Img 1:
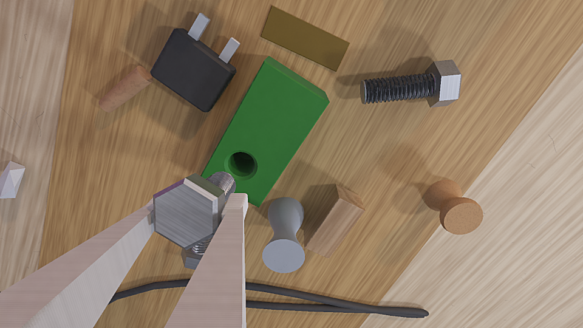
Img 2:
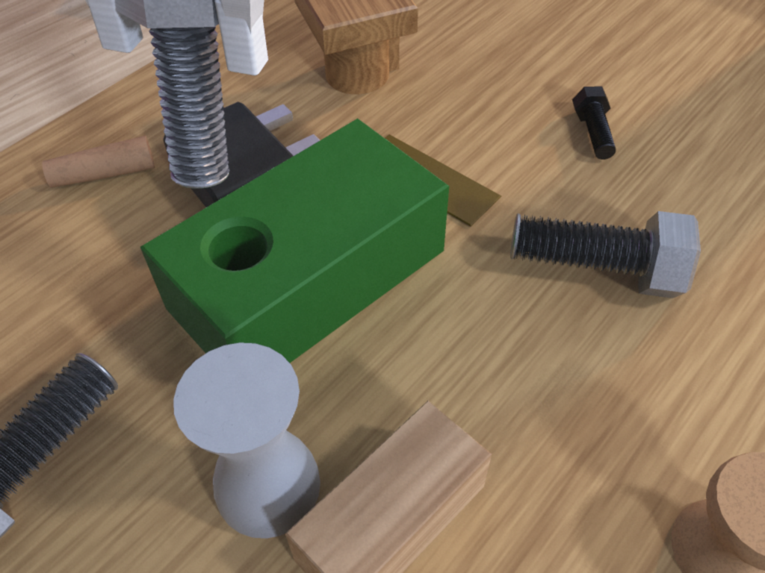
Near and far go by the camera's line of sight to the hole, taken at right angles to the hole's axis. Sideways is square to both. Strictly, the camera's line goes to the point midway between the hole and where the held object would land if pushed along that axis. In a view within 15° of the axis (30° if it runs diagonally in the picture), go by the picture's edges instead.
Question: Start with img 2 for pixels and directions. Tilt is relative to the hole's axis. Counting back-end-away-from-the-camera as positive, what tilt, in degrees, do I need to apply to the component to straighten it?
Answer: -13.7 degrees
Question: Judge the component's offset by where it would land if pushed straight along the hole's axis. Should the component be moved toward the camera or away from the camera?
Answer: toward the camera
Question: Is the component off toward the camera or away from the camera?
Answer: away from the camera
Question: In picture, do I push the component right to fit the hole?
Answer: Yes
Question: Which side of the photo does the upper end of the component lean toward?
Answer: The right.
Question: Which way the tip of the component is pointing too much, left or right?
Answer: It points too much to the left.
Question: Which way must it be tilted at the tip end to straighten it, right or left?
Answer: right
